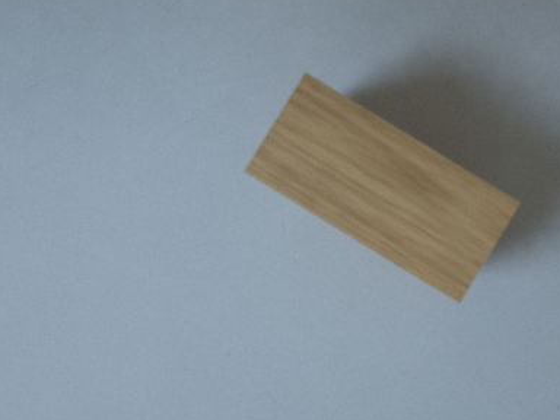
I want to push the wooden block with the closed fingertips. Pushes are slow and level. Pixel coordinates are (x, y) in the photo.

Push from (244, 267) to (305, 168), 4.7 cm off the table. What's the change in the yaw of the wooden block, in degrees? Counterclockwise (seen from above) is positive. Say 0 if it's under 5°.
-21
